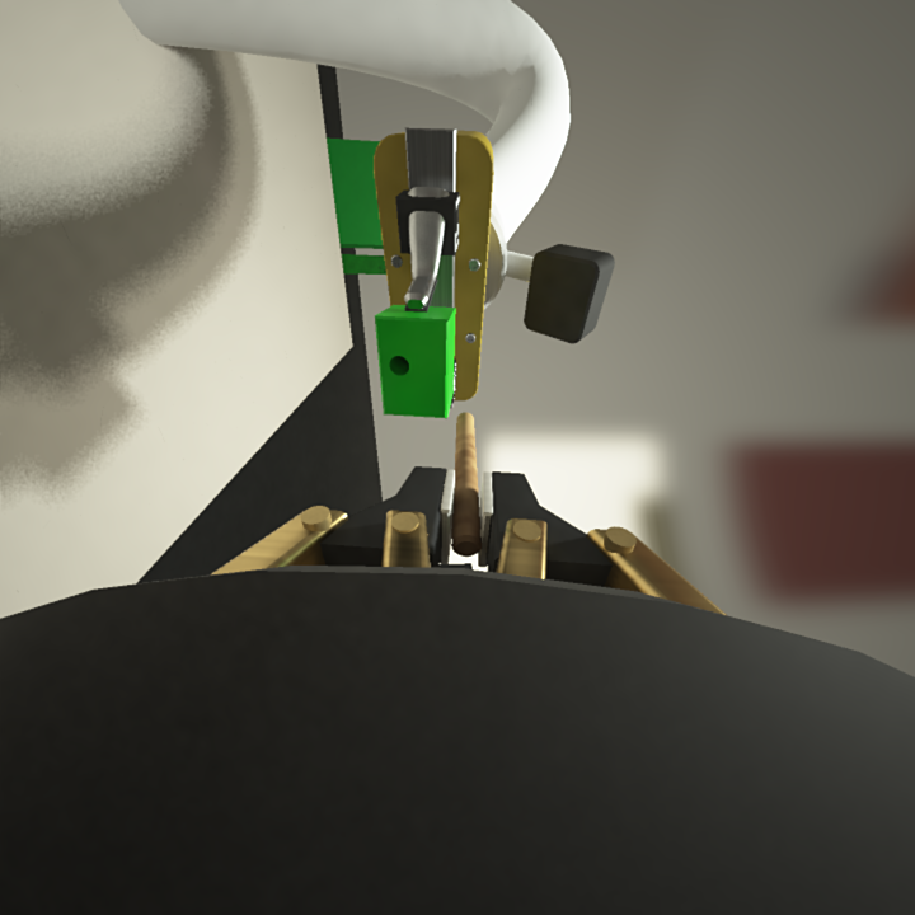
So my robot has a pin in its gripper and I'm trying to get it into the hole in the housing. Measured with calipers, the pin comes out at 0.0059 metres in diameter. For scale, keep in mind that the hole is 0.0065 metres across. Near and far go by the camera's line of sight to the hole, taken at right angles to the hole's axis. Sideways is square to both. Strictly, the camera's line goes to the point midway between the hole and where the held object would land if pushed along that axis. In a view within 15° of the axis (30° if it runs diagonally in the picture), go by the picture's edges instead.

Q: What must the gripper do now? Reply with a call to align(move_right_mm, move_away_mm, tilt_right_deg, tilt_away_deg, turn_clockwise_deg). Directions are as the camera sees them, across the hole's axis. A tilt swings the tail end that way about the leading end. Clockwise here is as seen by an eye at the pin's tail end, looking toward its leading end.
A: align(-26.6, -9.3, -2, 2, 0)
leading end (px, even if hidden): (465, 419)
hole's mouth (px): (399, 365)
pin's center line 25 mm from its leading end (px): (465, 455)
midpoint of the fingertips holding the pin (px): (467, 496)
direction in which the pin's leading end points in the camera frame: [0.02, -0.52, 0.86]
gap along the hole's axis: 0.6 mm
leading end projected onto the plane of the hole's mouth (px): (465, 418)
